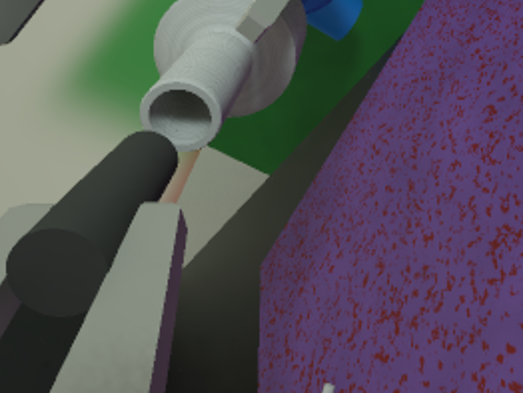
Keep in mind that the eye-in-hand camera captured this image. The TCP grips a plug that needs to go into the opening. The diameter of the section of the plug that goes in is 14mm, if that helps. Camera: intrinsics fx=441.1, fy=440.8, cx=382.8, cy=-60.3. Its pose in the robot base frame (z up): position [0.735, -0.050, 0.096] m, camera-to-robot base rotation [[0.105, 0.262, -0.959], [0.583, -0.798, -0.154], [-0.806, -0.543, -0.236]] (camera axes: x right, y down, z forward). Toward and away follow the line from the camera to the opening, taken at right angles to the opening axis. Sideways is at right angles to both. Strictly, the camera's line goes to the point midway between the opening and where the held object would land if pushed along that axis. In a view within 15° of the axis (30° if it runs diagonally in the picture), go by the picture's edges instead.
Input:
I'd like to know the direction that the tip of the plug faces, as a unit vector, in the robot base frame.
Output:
[-0.99, -0.05, -0.13]
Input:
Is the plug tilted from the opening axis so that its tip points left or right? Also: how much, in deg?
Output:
right, 2 degrees
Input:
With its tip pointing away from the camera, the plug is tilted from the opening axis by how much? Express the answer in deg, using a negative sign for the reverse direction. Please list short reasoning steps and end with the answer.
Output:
If it were straight, the plug would be seen about 44° from end-on
It's seen about 41° from end-on
Its back end leans 44 - 41 = 3° towards the camera, so its tip points away from the camera
Answer: 3
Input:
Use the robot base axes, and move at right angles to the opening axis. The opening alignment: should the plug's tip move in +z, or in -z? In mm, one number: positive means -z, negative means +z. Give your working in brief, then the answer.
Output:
Move right ≈ 0.5 mm, along [0.10, -0.01, -0.99]
Move away from the camera ≈ -2.0 mm, along [0.00, -1.00, 0.01]
z: 0.5 × -0.99 + -2.0 × 0.01 = -0.5 mm
Answer: 0.5
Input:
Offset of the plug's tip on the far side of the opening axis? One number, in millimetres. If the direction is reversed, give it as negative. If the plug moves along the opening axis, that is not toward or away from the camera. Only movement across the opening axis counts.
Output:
2.0
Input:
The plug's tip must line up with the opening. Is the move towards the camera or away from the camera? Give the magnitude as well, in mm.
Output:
towards, 2.0 mm
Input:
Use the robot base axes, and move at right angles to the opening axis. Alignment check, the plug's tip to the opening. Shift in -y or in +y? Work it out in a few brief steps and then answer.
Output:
Move right ≈ 0.5 mm, along [0.10, -0.01, -0.99]
Move away from the camera ≈ -2.0 mm, along [0.00, -1.00, 0.01]
y: 0.5 × -0.01 + -2.0 × -1.0 = 2.0 mm
Answer: +y
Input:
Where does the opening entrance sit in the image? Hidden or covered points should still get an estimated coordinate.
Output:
[180, 117]
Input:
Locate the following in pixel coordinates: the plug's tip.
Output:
[147, 158]
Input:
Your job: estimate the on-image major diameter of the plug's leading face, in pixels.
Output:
62 px
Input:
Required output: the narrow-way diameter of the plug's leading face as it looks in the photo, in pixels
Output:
55 px
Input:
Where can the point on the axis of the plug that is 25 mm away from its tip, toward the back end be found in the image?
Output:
[64, 264]
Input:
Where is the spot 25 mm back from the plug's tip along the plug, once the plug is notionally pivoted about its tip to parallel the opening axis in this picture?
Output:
[65, 272]
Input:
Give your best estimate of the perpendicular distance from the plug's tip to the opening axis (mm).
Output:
2.0 mm
